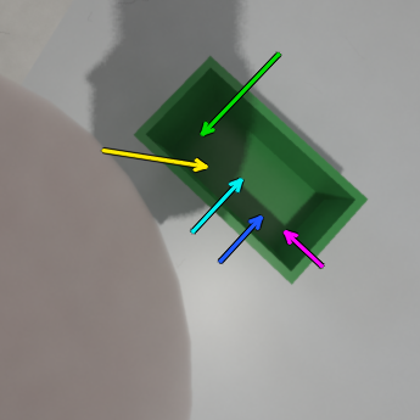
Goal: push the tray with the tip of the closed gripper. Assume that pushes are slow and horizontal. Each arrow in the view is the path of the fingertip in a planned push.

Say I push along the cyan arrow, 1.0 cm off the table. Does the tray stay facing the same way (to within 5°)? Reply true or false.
true
